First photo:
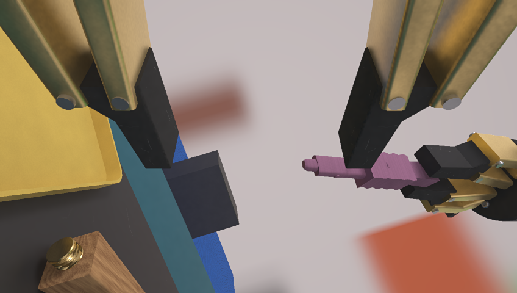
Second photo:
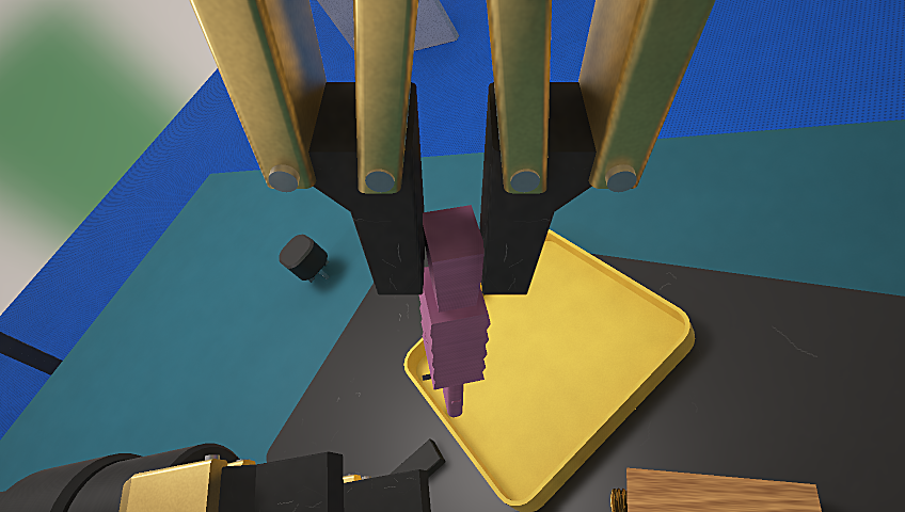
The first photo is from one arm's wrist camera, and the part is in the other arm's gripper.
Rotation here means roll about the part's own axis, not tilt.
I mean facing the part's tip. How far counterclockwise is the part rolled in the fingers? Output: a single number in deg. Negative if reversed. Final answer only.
-12
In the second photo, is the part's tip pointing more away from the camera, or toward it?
Away
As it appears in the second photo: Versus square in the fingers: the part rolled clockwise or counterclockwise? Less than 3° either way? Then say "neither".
Counterclockwise
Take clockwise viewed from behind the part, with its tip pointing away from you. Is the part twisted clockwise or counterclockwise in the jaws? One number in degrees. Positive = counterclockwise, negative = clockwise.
12
